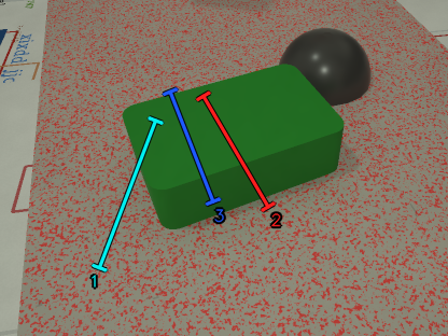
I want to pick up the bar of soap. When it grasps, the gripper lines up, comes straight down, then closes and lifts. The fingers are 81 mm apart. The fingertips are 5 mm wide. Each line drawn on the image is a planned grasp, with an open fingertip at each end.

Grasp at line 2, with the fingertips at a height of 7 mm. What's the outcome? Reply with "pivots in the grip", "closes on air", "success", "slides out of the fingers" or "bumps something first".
success
